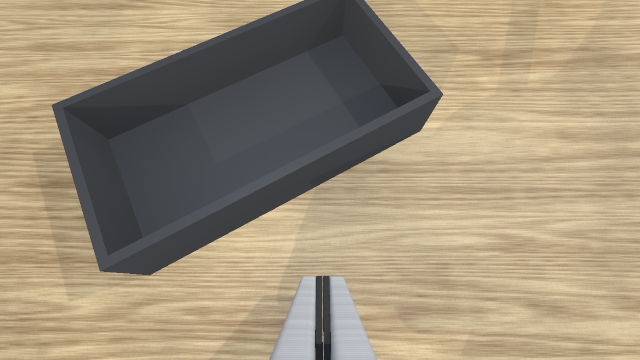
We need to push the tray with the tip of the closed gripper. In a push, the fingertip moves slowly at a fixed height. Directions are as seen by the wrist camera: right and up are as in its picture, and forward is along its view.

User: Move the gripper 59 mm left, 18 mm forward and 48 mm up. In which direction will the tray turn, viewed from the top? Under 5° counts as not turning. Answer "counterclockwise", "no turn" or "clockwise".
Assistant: clockwise

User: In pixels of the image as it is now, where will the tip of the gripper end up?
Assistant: (195, 168)
